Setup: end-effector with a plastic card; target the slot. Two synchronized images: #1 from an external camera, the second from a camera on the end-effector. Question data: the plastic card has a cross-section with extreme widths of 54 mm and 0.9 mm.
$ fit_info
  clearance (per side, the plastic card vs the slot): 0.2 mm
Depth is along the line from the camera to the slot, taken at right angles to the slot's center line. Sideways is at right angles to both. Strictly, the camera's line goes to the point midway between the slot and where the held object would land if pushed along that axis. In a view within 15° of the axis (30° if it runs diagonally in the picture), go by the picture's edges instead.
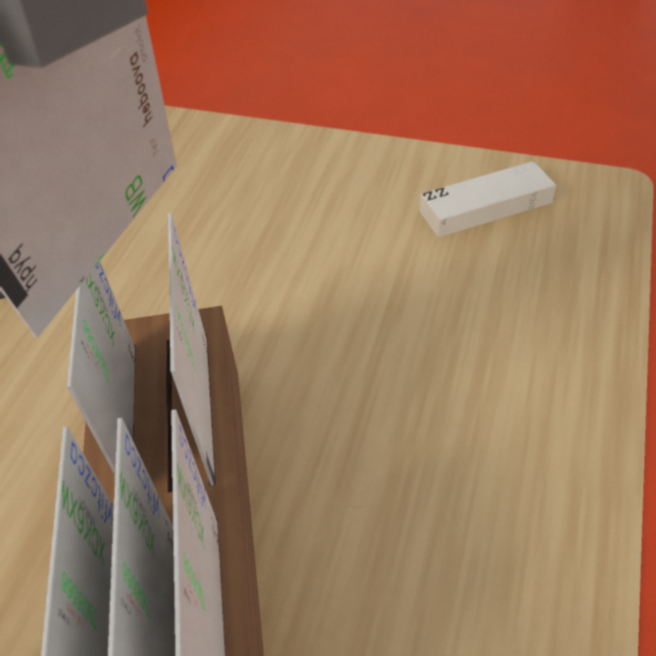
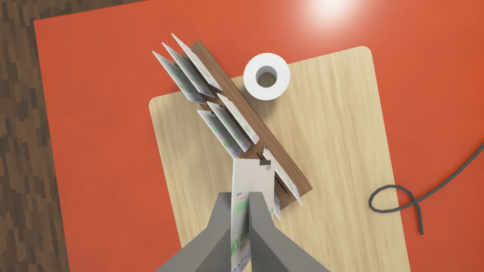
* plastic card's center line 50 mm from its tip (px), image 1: (48, 92)
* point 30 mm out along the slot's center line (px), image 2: (271, 180)
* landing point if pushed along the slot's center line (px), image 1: (169, 403)
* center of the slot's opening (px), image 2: (271, 172)
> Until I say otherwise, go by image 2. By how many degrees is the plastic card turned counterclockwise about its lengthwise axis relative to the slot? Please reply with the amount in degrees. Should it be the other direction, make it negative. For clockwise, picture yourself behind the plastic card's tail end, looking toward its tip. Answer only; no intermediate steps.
-37.4
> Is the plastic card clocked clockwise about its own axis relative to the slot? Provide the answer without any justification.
yes
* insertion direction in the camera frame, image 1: [0.05, 0.65, 0.76]
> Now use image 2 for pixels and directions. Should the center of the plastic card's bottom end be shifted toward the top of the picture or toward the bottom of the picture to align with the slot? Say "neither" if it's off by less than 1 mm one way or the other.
up
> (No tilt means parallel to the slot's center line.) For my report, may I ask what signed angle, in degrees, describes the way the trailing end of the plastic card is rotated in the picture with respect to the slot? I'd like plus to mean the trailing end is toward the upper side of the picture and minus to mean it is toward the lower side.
+10.3°
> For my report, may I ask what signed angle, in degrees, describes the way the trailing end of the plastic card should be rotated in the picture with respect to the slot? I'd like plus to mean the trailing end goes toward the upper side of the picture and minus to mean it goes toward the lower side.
-10.3°
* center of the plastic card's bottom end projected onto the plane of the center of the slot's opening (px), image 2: (272, 174)
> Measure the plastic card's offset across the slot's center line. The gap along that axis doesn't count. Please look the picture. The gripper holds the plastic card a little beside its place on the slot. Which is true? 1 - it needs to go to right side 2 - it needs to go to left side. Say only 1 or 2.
2
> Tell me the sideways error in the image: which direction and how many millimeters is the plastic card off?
Right, 1 mm
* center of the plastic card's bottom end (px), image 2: (273, 194)
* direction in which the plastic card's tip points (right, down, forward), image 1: [-0.05, 0.43, 0.90]
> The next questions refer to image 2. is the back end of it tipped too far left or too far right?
left
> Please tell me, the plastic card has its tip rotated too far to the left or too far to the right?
Too far to the right.
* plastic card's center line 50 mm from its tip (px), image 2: (255, 206)
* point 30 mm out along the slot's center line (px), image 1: (145, 346)
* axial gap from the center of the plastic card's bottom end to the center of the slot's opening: 64 mm
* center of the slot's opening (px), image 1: (169, 409)
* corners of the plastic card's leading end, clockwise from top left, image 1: (170, 168), (174, 170), (42, 333), (38, 331)
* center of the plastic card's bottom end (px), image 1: (110, 246)
